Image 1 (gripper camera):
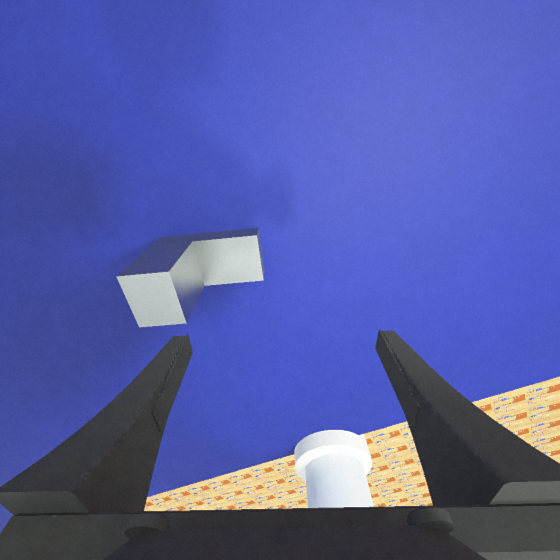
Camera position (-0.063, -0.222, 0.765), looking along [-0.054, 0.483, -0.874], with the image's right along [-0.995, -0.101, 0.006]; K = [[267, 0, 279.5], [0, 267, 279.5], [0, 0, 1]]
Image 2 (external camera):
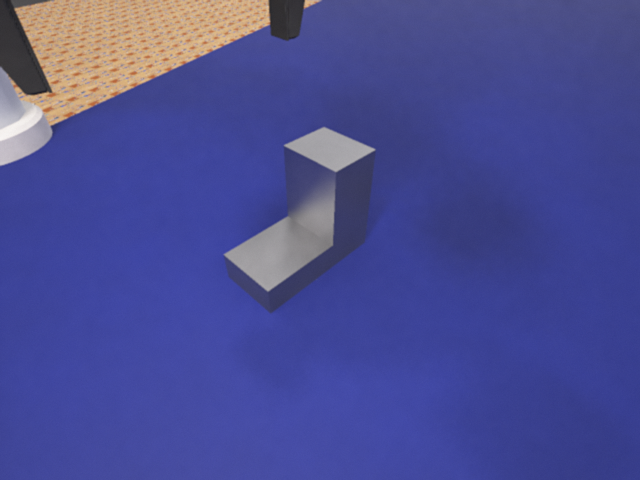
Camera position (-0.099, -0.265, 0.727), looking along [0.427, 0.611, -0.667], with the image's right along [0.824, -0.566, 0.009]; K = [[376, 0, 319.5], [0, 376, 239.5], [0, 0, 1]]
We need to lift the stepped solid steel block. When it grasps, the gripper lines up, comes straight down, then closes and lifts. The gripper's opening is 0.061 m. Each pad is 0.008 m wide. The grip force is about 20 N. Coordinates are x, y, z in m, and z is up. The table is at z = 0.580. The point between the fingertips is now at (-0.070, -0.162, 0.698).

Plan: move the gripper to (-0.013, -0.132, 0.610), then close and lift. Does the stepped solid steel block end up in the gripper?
Yes.

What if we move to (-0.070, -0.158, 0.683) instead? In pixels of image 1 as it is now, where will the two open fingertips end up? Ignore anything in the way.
(202, 326) and (361, 322)

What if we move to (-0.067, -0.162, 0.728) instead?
(138, 435) and (406, 430)

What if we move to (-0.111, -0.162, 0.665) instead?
(303, 298) and (441, 295)

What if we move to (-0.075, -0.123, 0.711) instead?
(201, 454) and (371, 450)
